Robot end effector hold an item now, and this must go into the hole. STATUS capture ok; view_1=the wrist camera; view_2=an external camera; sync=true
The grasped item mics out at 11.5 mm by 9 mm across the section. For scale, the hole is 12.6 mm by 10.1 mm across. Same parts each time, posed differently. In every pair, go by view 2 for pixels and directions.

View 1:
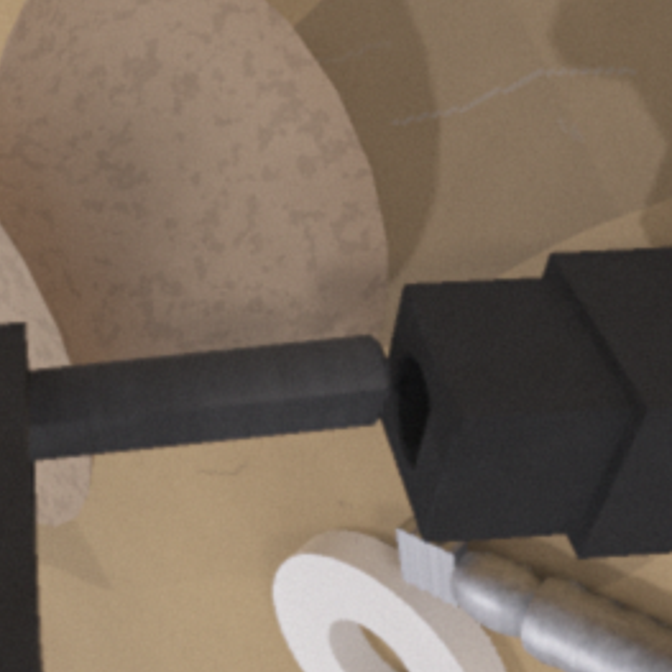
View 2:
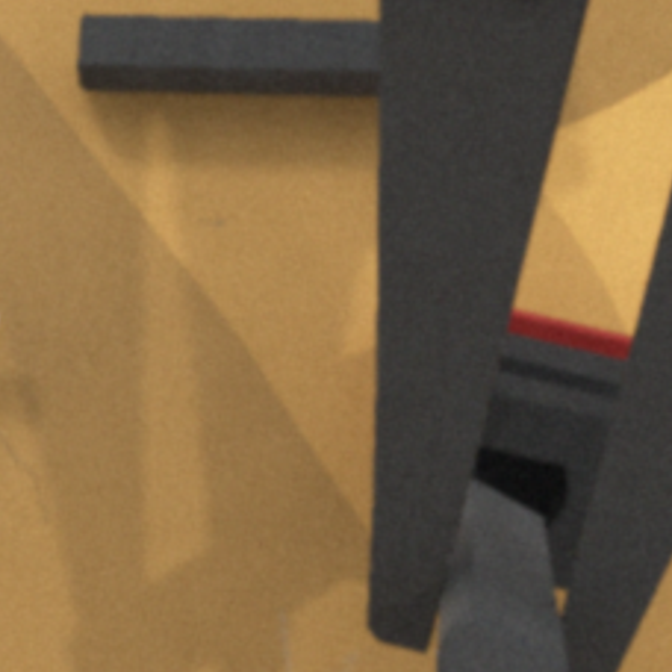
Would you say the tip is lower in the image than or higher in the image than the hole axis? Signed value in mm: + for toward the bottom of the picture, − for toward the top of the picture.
3.4

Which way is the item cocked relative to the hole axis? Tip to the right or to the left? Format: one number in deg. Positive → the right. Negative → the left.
-4
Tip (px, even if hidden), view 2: (493, 520)
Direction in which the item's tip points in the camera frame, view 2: [0.07, -0.21, 0.97]
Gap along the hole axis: 2.8 mm

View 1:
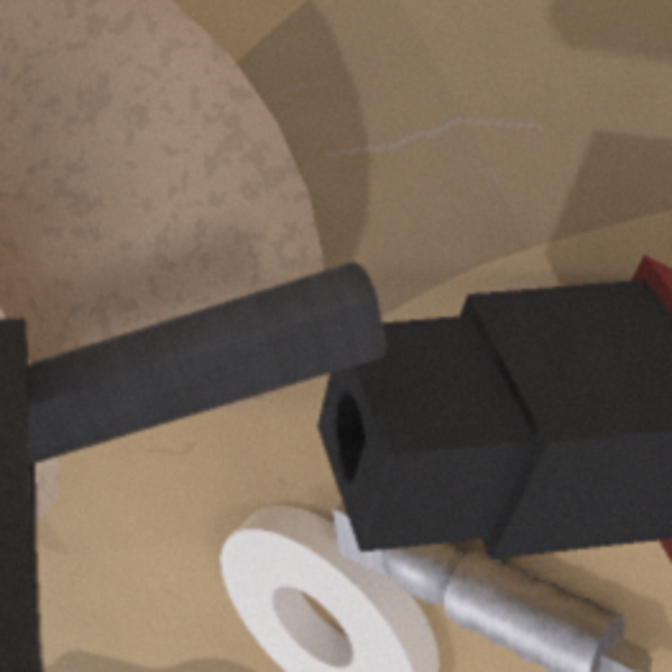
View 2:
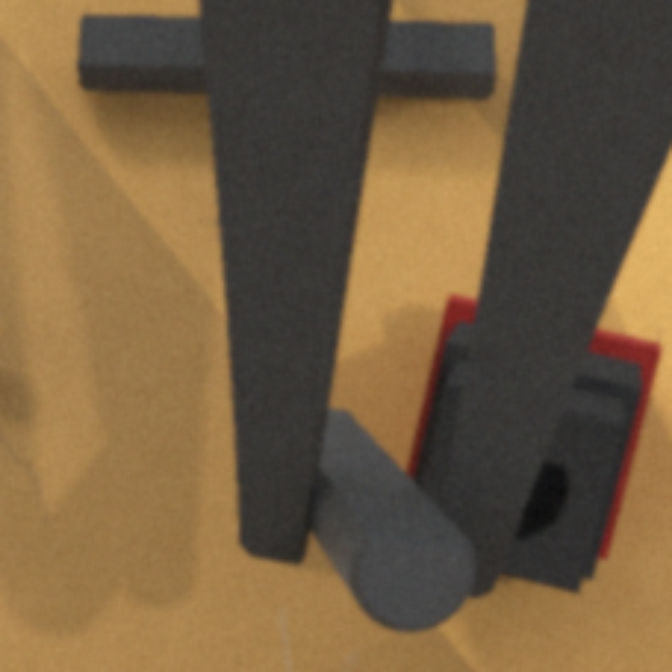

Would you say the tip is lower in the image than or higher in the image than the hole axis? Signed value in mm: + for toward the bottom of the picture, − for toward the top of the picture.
-6.4

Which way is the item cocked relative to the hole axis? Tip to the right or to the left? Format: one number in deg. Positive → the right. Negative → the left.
-17
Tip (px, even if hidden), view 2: (303, 431)
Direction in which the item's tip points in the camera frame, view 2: [-0.17, -0.25, 0.95]
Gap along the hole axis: 1.7 mm

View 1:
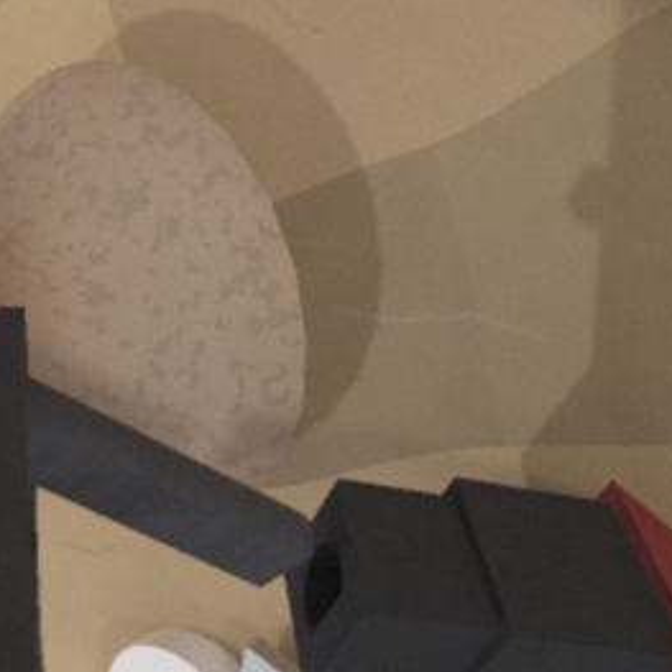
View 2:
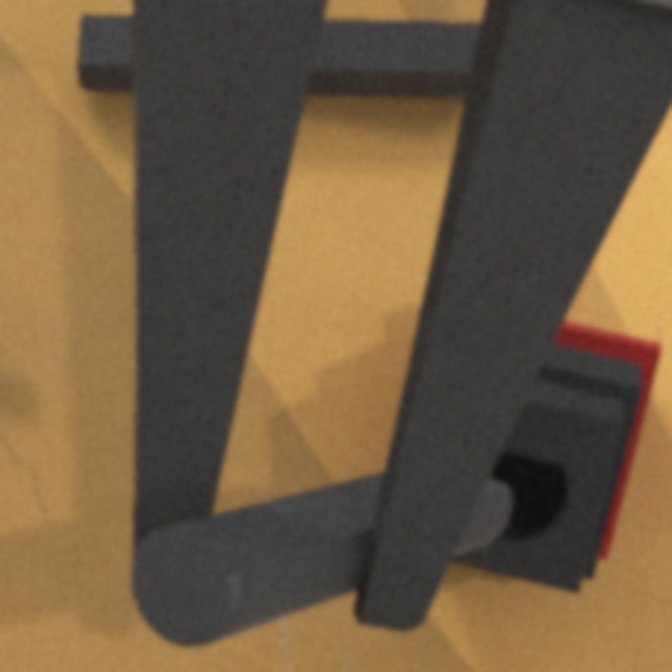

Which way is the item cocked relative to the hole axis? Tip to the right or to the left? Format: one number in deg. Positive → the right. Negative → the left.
20
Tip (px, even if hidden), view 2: (468, 497)
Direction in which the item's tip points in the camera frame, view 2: [0.47, -0.14, 0.87]
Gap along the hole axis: 6.7 mm
